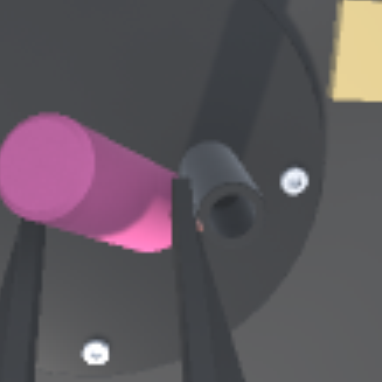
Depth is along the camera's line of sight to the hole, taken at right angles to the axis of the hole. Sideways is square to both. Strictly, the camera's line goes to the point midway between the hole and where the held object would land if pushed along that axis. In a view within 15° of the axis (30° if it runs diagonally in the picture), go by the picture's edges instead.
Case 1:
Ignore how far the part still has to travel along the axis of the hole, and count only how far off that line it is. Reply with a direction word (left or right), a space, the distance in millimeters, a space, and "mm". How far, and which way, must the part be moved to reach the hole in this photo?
right 6 mm

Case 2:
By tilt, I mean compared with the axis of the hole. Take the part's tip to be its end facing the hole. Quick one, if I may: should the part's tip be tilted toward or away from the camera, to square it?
Toward

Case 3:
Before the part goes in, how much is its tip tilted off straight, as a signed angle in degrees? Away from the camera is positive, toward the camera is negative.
+31.7°

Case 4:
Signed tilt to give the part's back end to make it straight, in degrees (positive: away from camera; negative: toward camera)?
+31.7°

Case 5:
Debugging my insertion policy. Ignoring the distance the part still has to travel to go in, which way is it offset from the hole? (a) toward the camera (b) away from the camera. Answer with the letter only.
a

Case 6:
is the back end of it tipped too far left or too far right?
left

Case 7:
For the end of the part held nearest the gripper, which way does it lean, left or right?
left
